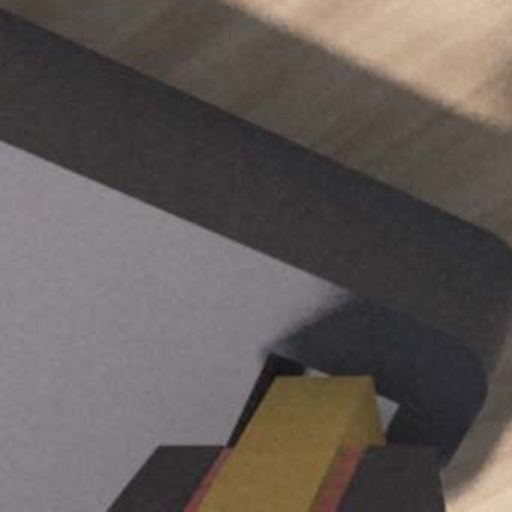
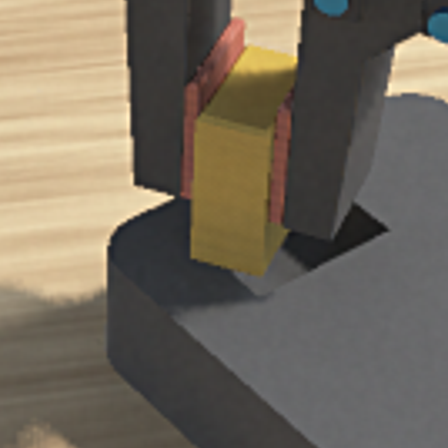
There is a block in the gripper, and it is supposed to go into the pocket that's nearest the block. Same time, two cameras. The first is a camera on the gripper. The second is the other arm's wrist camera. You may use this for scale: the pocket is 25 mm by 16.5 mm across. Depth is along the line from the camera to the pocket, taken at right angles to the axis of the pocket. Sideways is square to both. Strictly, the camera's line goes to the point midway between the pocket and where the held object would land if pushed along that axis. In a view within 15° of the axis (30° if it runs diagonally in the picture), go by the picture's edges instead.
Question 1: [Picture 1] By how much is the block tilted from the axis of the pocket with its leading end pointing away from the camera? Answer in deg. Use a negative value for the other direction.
0

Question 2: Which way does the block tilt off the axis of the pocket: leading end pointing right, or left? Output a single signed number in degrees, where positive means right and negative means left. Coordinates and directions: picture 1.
-1

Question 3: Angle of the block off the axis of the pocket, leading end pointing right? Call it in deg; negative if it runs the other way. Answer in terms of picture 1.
-1

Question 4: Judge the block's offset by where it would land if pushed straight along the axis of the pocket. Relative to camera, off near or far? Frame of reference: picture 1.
Near

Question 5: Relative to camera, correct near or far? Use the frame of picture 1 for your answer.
Far

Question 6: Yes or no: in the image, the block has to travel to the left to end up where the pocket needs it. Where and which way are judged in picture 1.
Yes

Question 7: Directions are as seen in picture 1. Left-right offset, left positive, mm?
-3.3 mm

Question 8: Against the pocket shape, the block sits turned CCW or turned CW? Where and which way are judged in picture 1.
CCW

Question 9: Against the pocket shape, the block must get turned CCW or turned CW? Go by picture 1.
CW
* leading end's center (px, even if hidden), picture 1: (341, 434)
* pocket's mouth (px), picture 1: (302, 448)
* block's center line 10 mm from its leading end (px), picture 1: (309, 500)
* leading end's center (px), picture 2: (249, 232)
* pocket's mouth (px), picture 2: (289, 233)
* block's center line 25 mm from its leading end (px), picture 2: (257, 95)
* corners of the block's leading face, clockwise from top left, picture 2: (241, 189), (300, 204), (258, 277), (197, 260)
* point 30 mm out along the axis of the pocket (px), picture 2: (304, 69)
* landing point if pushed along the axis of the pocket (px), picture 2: (249, 233)
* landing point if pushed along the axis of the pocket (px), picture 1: (342, 432)

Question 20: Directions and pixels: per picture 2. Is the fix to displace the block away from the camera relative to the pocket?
Yes

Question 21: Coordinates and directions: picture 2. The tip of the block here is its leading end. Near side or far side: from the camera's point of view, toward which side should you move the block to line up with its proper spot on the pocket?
Far side
